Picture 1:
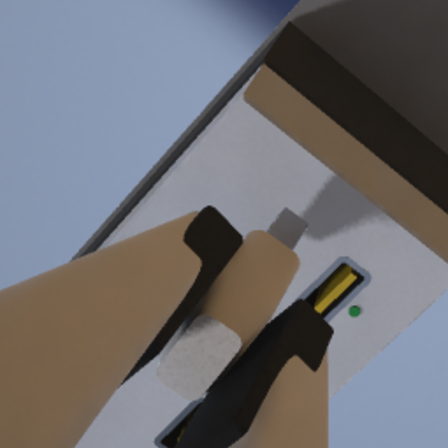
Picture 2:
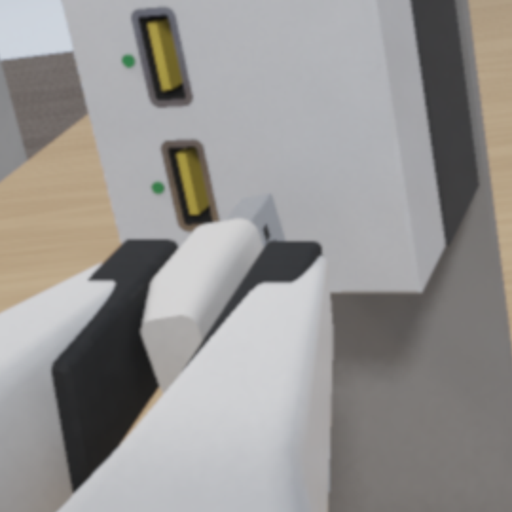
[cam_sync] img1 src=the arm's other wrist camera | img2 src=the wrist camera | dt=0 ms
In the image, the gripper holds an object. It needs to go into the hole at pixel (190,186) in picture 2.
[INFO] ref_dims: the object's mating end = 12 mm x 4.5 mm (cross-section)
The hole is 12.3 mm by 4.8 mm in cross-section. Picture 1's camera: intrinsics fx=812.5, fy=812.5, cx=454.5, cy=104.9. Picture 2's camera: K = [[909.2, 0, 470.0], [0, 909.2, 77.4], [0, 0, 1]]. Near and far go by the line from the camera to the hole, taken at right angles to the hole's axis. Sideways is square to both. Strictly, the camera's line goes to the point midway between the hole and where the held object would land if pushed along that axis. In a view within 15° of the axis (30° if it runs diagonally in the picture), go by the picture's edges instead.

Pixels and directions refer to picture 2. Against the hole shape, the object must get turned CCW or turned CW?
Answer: CW
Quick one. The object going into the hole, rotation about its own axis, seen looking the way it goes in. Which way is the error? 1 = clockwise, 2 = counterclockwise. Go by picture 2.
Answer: 2
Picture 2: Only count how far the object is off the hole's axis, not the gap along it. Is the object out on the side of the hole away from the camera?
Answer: No
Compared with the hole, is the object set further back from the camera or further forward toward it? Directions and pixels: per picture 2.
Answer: Further forward
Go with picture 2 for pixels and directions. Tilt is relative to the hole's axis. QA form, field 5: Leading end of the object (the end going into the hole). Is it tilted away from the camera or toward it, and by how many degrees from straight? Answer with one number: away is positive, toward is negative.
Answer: 6°
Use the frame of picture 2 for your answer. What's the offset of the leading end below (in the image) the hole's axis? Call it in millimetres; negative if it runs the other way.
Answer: 12.5
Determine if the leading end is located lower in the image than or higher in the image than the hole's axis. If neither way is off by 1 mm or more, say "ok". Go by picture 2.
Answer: Lower
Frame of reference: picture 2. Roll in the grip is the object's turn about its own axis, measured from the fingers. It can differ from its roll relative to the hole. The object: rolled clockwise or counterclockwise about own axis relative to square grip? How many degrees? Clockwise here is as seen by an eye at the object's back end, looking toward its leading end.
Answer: Counterclockwise, 11°
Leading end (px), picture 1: [275, 242]
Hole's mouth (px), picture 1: [330, 293]
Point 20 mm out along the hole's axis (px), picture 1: [312, 373]
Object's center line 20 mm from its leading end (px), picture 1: [230, 309]
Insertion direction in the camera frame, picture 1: [-0.01, -0.36, 0.93]
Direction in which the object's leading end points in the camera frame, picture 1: [0.08, -0.27, 0.96]
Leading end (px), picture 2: [268, 234]
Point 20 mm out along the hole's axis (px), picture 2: [111, 249]
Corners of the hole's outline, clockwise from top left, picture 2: [166, 147], [196, 145], [213, 224], [184, 225]
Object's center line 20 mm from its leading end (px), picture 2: [218, 310]
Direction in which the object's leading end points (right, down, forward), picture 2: [0.08, -0.27, 0.96]
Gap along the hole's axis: 6.2 mm
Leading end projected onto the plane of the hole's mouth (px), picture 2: [286, 215]
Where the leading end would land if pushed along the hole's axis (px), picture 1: [283, 222]
